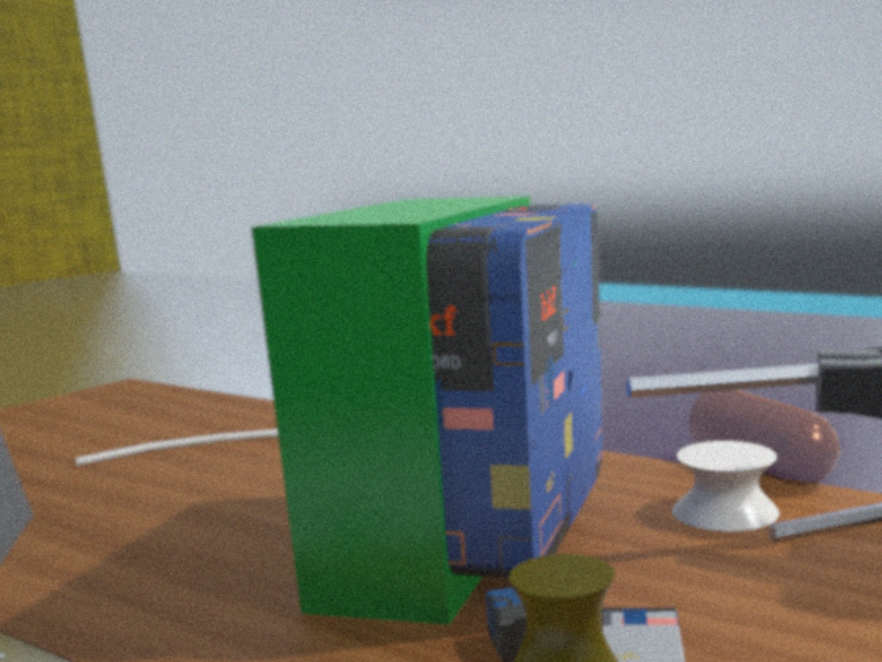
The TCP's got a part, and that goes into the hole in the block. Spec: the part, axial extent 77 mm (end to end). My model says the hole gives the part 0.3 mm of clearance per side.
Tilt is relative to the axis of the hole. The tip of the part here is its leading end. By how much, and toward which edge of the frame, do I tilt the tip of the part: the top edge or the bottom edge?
5° toward the top edge
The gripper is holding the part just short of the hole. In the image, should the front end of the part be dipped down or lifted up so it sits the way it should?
up
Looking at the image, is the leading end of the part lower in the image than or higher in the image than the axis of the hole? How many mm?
Lower, 1 mm
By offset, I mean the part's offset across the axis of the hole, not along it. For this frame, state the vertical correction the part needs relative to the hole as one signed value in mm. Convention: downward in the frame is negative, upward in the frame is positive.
+1 mm
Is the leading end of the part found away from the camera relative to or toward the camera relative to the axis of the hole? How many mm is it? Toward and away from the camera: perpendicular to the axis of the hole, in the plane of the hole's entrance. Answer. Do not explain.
Toward, 1 mm
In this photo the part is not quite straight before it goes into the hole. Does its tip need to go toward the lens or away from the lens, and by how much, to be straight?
Away from the lens, 21°
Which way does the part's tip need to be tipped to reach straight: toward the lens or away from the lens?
Away from the lens, by 21°.
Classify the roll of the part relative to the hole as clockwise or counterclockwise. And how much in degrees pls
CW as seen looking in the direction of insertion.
Can't tell exactly from this view: probably between 26° clockwise and 9° counterclockwise. A closer look or another angle would help.
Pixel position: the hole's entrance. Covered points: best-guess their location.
(570, 381)
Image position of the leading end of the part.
(628, 388)
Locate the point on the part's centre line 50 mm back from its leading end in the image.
(806, 374)
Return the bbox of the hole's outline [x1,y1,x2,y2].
[568, 371, 572, 392]
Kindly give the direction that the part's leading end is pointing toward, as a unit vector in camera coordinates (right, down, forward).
[-0.99, 0.09, -0.13]
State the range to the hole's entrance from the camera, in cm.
27.1 cm
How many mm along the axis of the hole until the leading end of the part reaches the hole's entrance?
16 mm
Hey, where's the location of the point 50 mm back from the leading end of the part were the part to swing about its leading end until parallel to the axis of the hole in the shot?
(822, 391)
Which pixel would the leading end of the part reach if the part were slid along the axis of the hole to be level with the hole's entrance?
(569, 387)
